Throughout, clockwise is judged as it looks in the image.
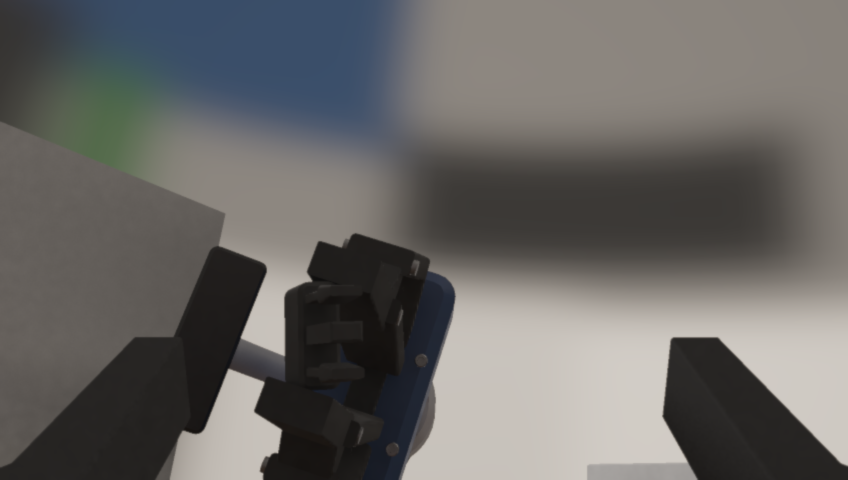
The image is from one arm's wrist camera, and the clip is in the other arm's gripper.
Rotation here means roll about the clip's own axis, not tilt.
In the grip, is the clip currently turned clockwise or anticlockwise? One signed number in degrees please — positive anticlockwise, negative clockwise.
22
